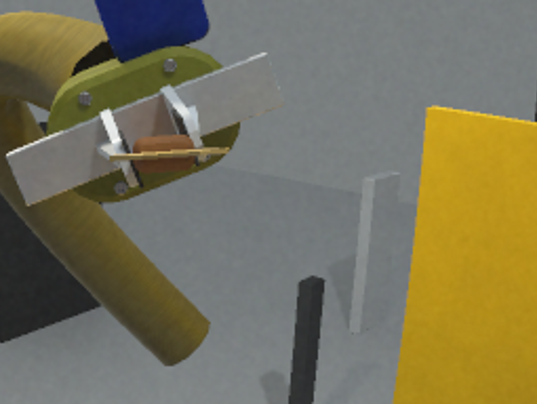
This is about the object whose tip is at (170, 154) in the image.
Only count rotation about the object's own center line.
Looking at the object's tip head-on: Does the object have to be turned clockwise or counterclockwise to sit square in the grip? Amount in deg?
counterclockwise, 18 degrees
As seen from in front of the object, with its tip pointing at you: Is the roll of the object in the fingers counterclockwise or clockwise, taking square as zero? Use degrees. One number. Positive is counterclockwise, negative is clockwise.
-18
